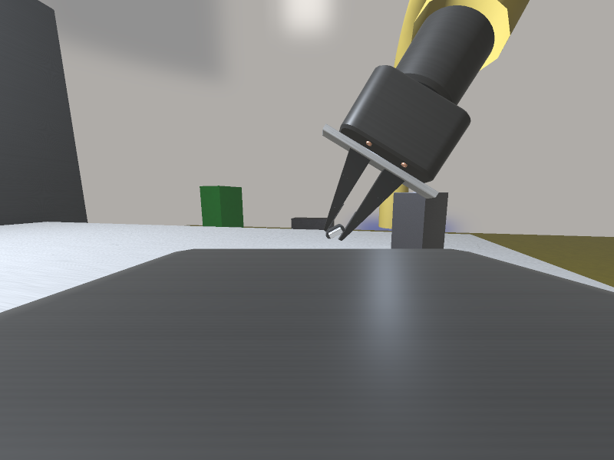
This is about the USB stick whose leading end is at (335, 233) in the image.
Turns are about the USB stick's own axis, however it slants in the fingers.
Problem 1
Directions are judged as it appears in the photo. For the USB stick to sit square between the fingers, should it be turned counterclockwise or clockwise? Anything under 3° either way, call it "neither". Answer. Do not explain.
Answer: Counterclockwise
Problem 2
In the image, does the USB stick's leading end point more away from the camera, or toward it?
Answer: Toward
